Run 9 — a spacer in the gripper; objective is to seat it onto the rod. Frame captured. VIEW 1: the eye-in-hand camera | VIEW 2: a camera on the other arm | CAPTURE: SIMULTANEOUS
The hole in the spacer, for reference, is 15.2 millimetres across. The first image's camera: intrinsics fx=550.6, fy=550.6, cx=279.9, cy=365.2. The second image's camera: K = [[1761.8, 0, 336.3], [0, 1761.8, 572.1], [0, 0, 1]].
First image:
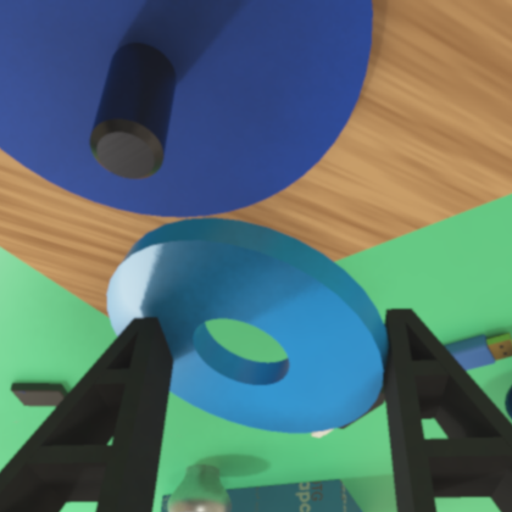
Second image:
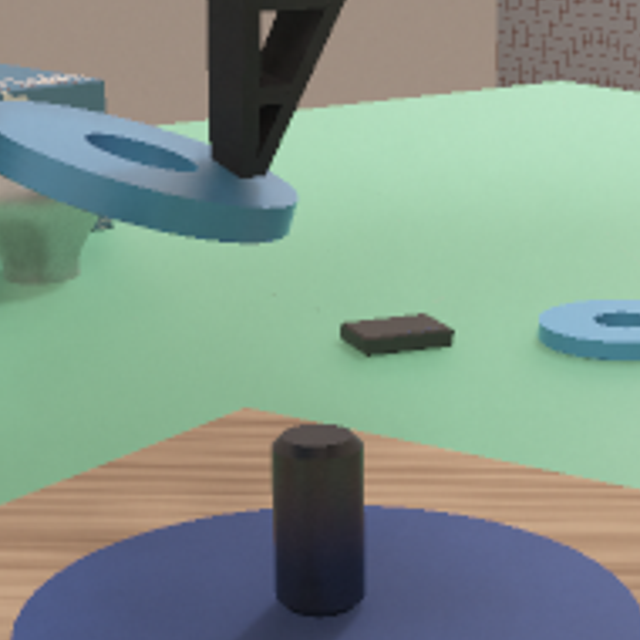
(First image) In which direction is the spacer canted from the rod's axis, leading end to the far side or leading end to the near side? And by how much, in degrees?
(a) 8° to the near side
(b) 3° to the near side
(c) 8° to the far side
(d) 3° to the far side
d
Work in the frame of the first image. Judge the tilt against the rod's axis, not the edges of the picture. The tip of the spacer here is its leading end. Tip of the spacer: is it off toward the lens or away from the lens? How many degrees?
Away from the lens, 3°
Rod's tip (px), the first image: [125, 156]
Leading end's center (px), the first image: [250, 330]
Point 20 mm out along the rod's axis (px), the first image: [108, 237]
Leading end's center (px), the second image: [133, 187]
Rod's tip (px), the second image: [316, 434]
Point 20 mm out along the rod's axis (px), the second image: [313, 297]
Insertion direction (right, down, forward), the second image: [0.02, 0.92, 0.38]
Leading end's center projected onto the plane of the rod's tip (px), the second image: [149, 452]
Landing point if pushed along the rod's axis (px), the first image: [257, 167]
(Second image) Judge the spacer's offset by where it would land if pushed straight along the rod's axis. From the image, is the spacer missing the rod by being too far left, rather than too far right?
Yes
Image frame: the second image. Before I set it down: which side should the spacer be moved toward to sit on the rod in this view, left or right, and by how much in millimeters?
Right, 24 millimeters
